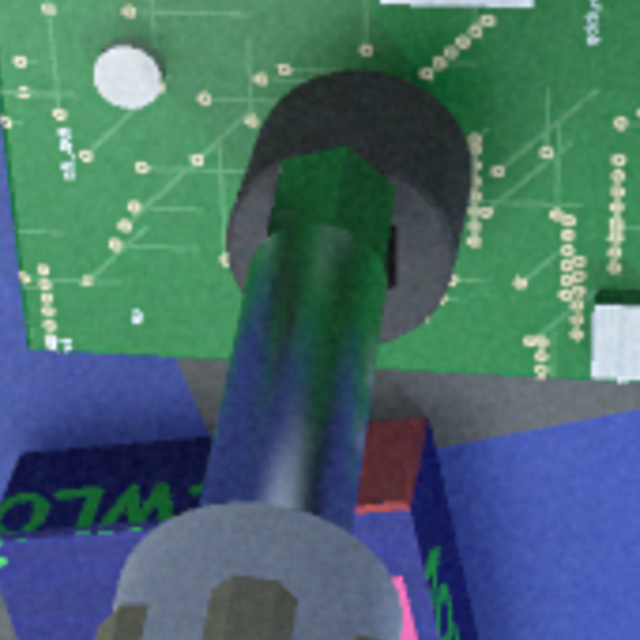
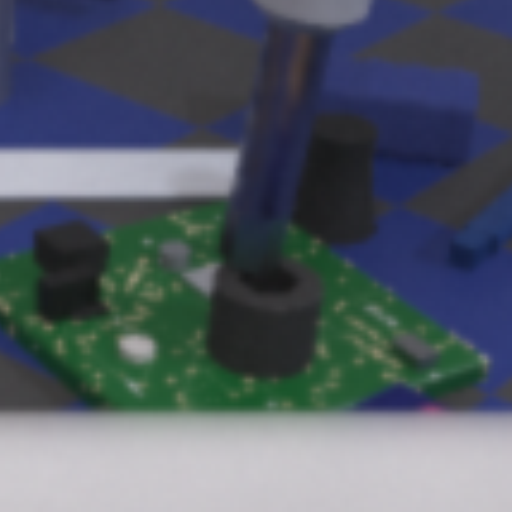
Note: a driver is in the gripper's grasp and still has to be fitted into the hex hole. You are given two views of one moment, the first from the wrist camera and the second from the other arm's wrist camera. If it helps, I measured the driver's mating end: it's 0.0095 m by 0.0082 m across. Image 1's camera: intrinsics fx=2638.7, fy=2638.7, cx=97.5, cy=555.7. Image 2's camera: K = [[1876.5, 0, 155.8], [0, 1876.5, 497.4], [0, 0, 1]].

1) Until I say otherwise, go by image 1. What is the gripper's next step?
Swing the driver's back end 4° to the left and 4° nearer to the camera, pivoting on its leading end. Turn it 15° anticlockwise, as seen from its back end. Shift the driver 1.6 mm to the right and 4.9 mm further from the camera. Then push it straight in.
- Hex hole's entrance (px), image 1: [338, 254]
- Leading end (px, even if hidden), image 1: [332, 195]
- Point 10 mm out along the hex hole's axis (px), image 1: [316, 330]
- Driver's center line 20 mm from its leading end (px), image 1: [301, 373]
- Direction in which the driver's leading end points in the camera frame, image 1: [0.17, -0.68, 0.72]
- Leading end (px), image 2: [247, 261]
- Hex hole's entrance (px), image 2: [269, 279]
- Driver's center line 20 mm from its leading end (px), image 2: [274, 142]
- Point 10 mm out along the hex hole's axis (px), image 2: [277, 219]
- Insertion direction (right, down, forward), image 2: [-0.08, 0.81, 0.58]
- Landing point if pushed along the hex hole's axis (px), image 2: [247, 264]
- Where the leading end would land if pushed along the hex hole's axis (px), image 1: [333, 192]
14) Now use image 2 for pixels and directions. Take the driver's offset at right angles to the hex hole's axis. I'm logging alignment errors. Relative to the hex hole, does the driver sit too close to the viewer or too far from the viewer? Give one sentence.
It sits too far from the viewer.
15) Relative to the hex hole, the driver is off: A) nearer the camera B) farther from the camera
B
